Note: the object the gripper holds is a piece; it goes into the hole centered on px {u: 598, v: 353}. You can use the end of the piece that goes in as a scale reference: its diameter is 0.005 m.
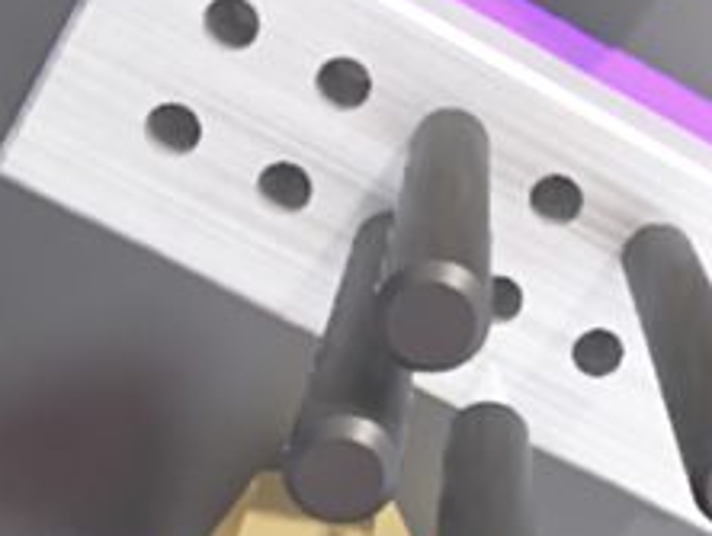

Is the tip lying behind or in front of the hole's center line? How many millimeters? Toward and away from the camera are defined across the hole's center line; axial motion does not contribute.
0.0 mm
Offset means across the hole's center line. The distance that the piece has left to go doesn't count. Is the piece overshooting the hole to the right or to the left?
left
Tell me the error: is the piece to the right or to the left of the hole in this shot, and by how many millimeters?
To the left, 11.1 millimeters
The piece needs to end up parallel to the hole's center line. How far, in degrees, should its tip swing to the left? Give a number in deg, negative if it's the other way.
+1
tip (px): (490, 366)
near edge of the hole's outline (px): (595, 327)
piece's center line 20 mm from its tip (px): (487, 455)
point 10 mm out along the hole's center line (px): (606, 393)
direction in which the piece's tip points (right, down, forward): [-0.07, -0.20, 0.98]
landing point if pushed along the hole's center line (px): (490, 366)
